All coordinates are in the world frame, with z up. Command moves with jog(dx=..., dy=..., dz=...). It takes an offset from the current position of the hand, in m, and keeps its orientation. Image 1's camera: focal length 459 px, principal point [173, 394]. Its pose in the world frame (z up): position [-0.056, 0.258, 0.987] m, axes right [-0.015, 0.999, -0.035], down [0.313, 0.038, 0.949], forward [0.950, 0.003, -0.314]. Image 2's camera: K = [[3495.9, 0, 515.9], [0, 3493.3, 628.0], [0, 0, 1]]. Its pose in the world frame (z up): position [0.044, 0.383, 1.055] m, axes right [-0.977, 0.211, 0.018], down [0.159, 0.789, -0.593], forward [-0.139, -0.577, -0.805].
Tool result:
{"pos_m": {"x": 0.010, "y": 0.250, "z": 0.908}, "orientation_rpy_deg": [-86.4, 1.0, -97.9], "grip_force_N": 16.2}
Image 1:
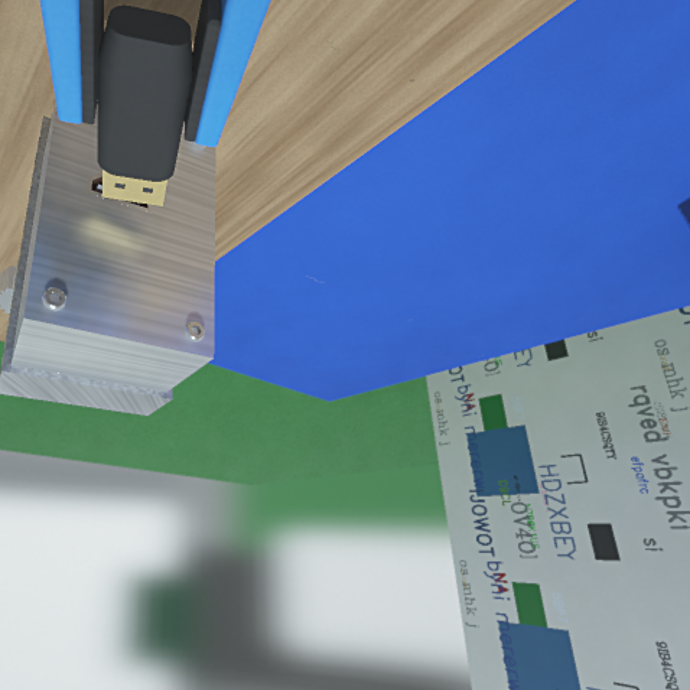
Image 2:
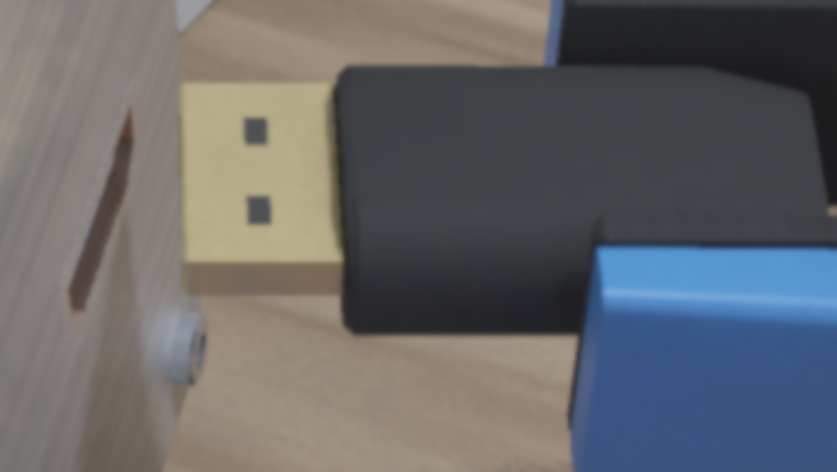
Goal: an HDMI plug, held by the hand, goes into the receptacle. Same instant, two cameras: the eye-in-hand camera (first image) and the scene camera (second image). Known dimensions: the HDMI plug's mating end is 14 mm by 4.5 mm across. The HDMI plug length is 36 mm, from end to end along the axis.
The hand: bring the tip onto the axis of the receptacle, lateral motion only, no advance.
jog(dx=-0.001, dy=-0.002, dz=-0.005)
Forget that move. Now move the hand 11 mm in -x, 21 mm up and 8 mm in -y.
jog(dx=-0.011, dy=-0.008, dz=0.021)
